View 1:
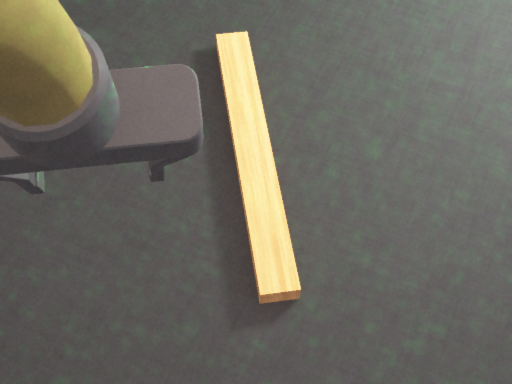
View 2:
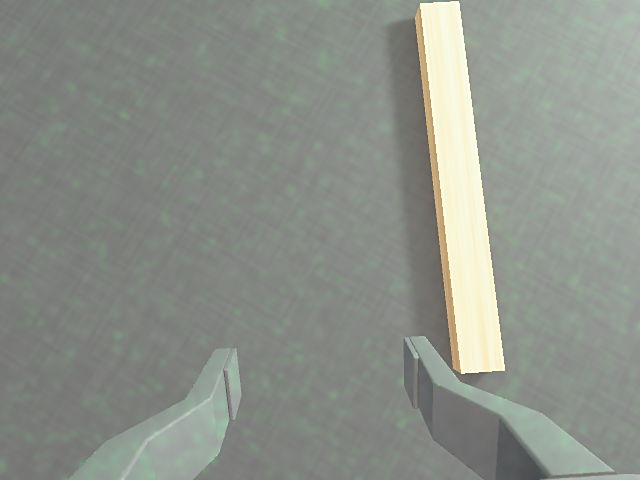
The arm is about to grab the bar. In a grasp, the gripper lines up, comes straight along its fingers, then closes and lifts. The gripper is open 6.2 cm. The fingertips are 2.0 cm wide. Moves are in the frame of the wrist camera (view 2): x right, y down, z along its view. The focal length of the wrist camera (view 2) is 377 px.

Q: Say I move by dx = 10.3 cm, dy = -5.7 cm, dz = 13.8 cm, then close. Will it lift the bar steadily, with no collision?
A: Yes

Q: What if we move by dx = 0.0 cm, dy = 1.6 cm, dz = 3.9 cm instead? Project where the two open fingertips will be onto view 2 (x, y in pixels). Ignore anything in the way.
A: [256, 375] and [385, 367]

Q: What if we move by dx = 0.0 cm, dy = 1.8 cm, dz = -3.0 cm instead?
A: [217, 467] and [425, 453]

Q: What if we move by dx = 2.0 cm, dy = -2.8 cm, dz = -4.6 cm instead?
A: [280, 325] and [522, 310]

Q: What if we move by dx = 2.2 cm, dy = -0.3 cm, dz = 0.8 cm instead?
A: [298, 355] and [453, 346]

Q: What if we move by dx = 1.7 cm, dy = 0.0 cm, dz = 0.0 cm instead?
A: [285, 372] and [449, 361]

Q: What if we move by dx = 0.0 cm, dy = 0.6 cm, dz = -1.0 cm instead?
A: [233, 398] and [409, 386]

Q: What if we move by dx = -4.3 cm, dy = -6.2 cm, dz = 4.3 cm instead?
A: [169, 214] and [296, 207]

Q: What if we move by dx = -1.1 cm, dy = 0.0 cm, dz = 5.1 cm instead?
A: [239, 337] and [360, 329]
